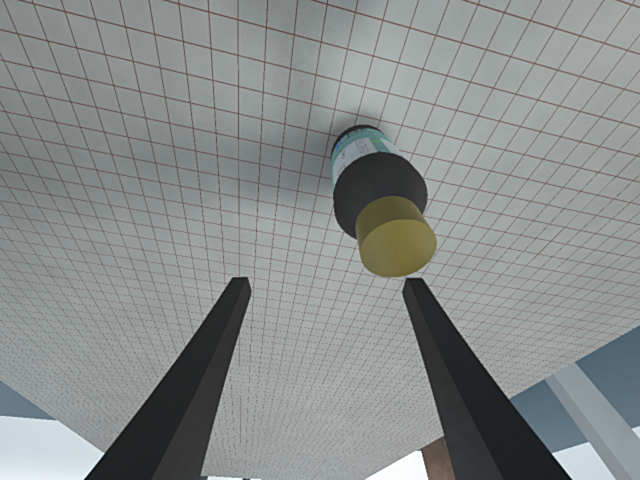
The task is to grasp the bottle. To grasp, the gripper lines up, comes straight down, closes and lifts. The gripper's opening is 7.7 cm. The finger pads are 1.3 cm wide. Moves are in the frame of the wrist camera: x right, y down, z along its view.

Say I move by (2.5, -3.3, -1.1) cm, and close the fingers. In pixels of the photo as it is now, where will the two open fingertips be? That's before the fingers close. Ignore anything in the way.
(296, 216) and (469, 215)

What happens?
It's held firmly, and lifts cleanly.

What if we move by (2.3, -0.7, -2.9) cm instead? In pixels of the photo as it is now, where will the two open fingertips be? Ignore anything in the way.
(286, 279) and (494, 280)

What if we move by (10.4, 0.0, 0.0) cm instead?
(456, 284) and (614, 284)

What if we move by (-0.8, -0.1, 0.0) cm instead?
(233, 283) and (387, 283)

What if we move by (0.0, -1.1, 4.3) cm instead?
(268, 256) and (381, 256)

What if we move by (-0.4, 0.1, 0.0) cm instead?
(241, 285) and (395, 285)
